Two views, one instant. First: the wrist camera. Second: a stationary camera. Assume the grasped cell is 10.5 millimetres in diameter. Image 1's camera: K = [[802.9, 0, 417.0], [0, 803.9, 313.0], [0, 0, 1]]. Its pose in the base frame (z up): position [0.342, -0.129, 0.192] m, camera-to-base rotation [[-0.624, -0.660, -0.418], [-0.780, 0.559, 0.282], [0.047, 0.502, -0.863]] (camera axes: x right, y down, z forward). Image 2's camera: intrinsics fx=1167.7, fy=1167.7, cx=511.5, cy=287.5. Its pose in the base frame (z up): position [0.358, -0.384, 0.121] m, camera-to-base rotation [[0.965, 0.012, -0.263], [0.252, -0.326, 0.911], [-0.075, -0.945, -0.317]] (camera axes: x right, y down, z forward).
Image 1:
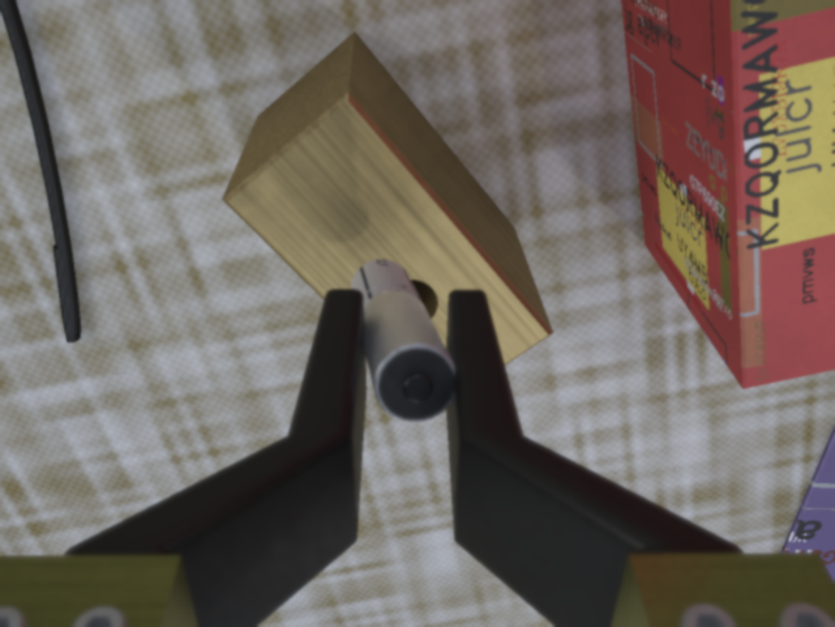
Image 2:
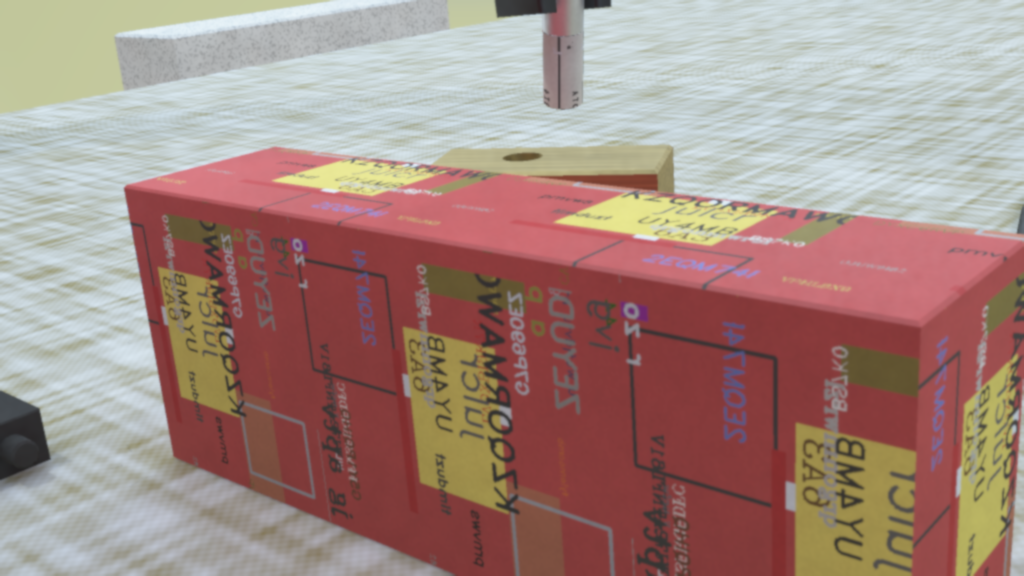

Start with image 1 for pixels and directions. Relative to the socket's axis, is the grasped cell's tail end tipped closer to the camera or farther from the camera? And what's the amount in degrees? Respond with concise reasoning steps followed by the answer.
Tip at (380, 287)
30 mm back along its center line: (402, 346)
If it were straight, that would be at (382, 388)
The difference has a component of 37.3 px closer to the camera
At about 5.91 px/mm, that's 37.3 / 5.91 = 6.3 mm
Its tail end leans asin(6.3 / 30) = 12° that way, so its tip points farther from the camera
Answer: closer, 12°
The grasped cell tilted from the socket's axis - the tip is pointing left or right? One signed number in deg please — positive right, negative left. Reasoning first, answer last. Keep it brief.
Tip at (380, 287)
30 mm back along its center line: (402, 346)
If it were straight, that would be at (382, 388)
The difference has a component of 22.3 px right
At about 7.11 px/mm, that's 22.3 / 7.11 = 3.1 mm
Its tail end leans asin(3.1 / 30) = 6° that way, so its tip points left
Answer: -6
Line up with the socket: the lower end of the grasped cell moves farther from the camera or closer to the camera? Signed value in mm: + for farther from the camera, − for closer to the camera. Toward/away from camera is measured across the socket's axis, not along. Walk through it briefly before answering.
Image 1: tip at (380, 287), socket at (410, 304)
Image 2: tip at (563, 102), socket at (522, 156)
Let g be the gap along the axis, d the offset away from image 1's camera, and s the offset to the right in image 1
s ≈ -5.3 mm
In image 1 it looks -3.2 mm out along the axis: 0.49 g + 0.87 d + 0.03 s = -3.2
In image 2 it looks 13.3 mm out along the axis: 0.98 g + 0.17 d - 0.13 s = 13.3
Solving: g = 14.9 mm, d = -11.9 mm
Answer: 11.9
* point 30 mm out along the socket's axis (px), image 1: (417, 393)
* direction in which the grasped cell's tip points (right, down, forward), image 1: [-0.14, -0.30, 0.94]
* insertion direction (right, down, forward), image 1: [-0.05, -0.50, 0.86]
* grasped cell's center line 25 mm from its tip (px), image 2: (562, 9)
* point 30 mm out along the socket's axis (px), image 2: (514, 44)
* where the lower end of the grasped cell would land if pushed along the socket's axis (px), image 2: (566, 158)
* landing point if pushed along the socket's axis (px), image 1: (380, 250)
